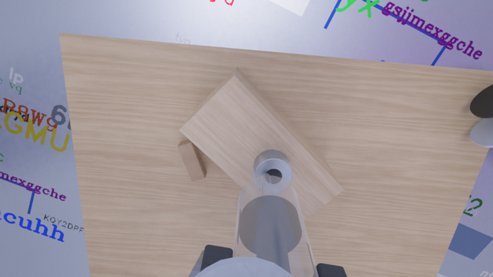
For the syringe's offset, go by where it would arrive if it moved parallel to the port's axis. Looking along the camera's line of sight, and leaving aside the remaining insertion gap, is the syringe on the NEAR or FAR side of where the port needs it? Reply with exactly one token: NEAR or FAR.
NEAR

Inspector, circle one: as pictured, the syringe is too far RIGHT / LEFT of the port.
Left

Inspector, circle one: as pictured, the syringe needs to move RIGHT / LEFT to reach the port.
Right

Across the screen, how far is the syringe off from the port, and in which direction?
3.5 mm to the left
